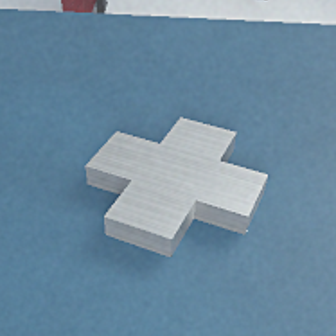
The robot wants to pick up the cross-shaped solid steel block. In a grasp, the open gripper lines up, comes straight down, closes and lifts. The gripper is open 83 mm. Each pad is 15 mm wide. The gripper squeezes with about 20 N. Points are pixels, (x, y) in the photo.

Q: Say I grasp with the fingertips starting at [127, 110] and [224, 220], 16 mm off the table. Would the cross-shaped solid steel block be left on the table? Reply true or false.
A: true
